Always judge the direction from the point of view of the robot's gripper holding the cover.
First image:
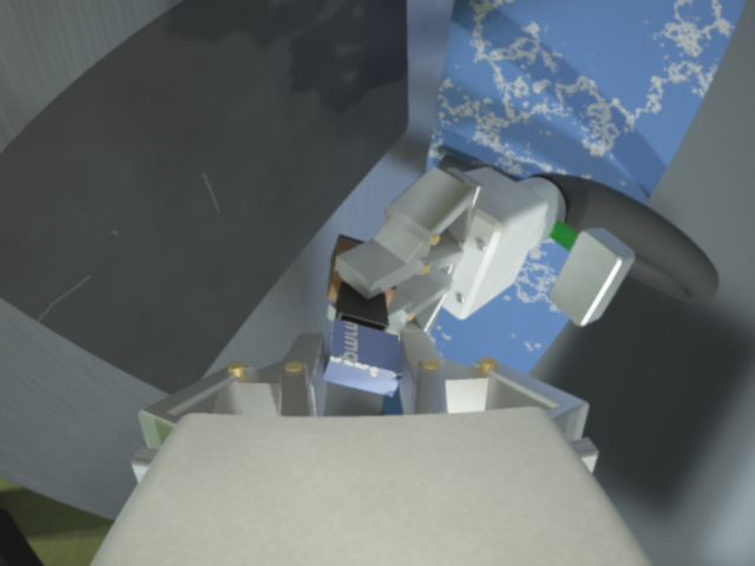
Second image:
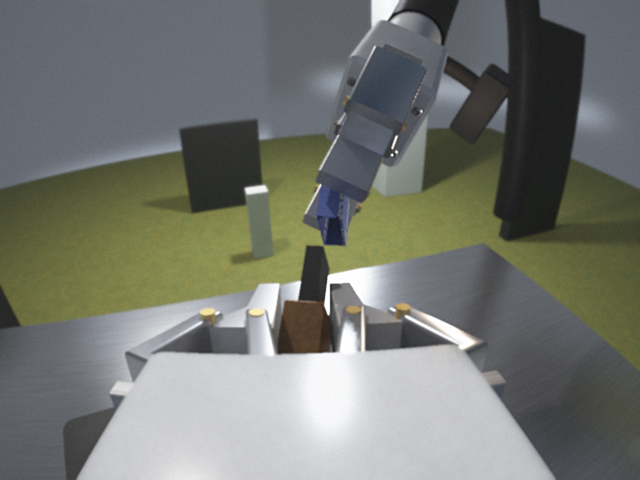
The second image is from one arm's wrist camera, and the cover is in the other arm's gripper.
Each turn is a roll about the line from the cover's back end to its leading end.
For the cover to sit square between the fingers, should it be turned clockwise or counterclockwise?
counterclockwise
